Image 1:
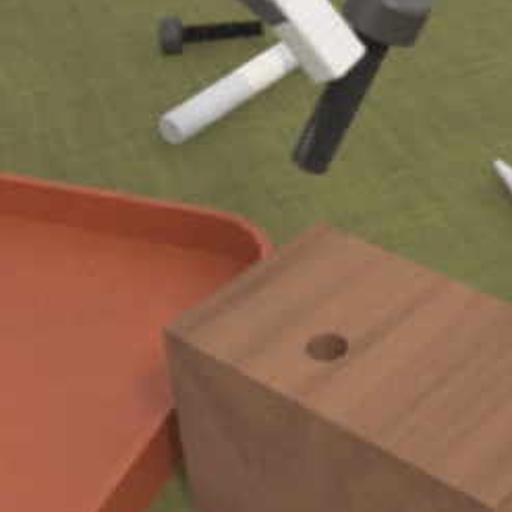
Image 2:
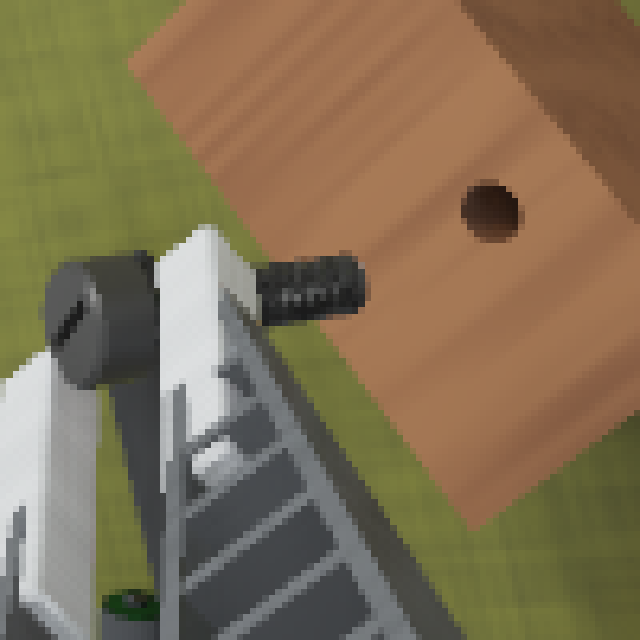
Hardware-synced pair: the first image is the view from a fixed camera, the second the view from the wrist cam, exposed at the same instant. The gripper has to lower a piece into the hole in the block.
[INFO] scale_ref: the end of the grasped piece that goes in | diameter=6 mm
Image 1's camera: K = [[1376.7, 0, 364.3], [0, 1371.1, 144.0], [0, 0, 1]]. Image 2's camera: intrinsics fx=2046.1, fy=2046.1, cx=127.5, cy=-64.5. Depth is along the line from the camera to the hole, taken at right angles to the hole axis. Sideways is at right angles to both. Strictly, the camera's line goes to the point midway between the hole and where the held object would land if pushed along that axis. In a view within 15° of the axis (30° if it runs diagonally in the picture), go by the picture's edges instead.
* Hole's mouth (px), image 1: (326,347)
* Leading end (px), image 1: (308,163)
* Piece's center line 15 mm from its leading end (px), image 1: (350,80)
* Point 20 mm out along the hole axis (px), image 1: (316,245)
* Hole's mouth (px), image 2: (491,212)
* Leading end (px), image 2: (351,283)
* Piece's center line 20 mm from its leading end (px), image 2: (169,311)
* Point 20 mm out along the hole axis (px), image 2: (415,251)
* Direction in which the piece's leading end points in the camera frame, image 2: [0.87, -0.04, 0.49]
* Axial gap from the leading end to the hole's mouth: 34.7 mm
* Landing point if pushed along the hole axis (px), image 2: (491,212)
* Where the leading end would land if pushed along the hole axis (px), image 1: (327,347)
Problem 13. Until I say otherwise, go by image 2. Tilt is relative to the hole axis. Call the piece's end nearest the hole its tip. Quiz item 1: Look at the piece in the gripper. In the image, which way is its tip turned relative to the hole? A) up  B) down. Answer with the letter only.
B
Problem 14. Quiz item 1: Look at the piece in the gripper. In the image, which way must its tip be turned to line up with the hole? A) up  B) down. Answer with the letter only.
A
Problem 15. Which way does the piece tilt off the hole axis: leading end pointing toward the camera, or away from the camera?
Toward
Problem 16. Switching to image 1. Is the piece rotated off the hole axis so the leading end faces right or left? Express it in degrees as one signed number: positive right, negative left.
-28.6
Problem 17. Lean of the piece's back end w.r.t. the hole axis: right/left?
Right
